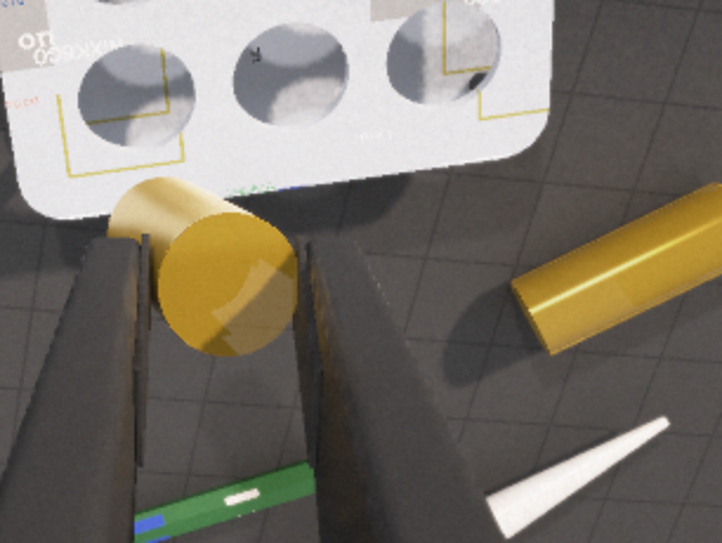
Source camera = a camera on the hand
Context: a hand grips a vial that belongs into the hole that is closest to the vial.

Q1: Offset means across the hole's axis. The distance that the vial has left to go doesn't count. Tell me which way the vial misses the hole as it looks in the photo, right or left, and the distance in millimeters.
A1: Left, 1.2 millimeters
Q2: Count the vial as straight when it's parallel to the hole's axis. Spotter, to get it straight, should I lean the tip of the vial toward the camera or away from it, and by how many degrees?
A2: Toward the camera, 20.8°
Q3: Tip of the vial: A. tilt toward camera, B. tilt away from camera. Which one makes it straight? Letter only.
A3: A
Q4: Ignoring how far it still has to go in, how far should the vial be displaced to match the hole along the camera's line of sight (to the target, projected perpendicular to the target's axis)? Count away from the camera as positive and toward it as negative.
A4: -4.3 mm
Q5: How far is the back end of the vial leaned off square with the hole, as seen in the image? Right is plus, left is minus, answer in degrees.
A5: 7.7°
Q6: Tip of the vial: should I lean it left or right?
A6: Right.
